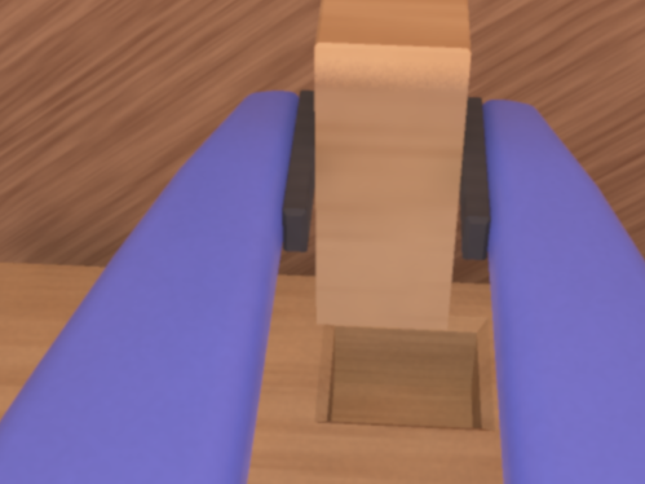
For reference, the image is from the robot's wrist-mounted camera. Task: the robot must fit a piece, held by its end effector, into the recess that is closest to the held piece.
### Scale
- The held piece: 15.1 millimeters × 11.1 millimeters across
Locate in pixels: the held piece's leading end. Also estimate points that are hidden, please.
(383, 292)
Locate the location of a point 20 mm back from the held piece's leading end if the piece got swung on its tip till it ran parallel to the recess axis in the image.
(388, 164)
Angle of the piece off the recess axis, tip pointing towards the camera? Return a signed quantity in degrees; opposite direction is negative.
0
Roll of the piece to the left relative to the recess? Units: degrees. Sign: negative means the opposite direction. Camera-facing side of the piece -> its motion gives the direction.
0
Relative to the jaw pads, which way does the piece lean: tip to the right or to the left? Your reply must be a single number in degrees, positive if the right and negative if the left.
0
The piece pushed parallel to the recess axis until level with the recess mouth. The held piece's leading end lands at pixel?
(379, 383)
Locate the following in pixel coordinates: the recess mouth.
(405, 367)
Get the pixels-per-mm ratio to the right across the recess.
7.7
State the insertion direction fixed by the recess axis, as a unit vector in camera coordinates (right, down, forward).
[-0.02, 0.84, 0.55]
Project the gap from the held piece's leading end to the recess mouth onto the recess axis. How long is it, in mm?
16 mm
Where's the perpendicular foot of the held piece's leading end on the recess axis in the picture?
(410, 277)
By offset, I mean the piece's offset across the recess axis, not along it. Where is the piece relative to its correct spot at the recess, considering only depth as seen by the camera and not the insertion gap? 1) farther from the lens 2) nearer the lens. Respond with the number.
2
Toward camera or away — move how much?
3 mm away from the camera.
